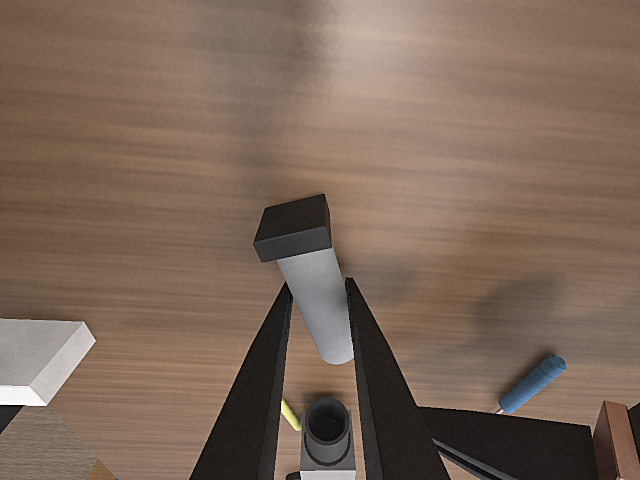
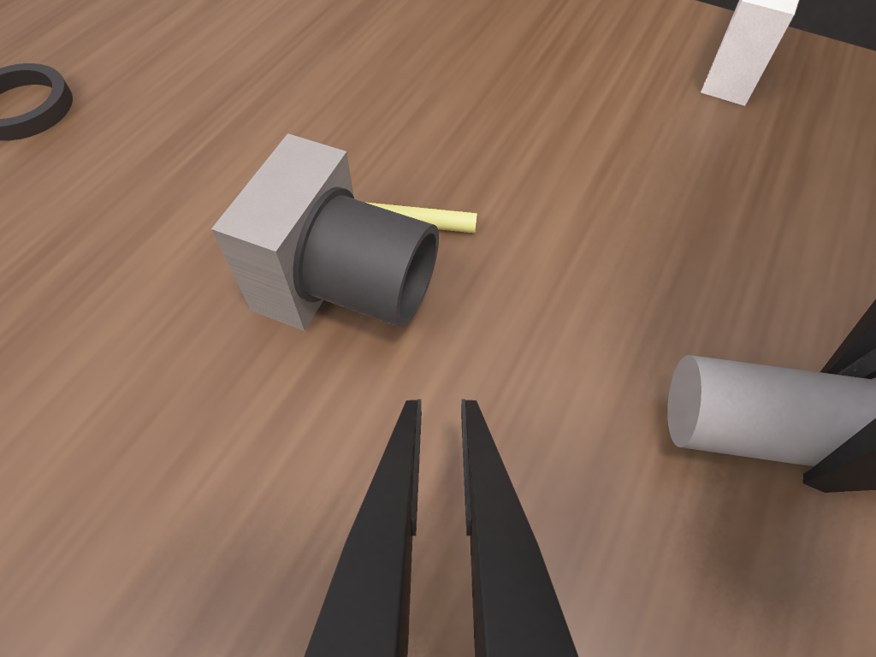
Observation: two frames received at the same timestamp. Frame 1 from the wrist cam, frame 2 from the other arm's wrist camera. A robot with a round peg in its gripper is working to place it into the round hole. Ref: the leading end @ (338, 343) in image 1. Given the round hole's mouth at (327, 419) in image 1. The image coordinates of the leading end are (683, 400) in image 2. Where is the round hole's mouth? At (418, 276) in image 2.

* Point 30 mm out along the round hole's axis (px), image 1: (326, 397)
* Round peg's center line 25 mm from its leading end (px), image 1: (327, 313)
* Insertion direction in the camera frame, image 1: [0.02, 0.83, 0.56]
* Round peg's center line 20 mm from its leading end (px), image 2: (762, 411)
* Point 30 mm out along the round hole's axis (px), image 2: (518, 311)
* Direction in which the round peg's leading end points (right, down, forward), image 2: [-0.99, -0.13, 0.07]
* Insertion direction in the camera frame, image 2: [-0.93, -0.33, 0.19]
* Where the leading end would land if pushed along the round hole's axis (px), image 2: (409, 304)
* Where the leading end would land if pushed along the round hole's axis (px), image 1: (336, 412)

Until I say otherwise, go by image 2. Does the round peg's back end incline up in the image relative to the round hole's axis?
Yes

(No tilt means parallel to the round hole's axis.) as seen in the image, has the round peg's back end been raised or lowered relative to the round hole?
it's been raised.

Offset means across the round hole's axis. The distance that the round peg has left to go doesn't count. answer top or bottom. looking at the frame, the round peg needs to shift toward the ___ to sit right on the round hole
top

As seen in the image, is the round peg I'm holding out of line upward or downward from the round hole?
downward

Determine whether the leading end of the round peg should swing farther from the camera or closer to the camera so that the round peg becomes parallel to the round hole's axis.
Farther

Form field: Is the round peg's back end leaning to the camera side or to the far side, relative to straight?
The back end leans 7° to the far side.

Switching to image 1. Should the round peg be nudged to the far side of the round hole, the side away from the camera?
No

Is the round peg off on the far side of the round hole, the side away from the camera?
Yes
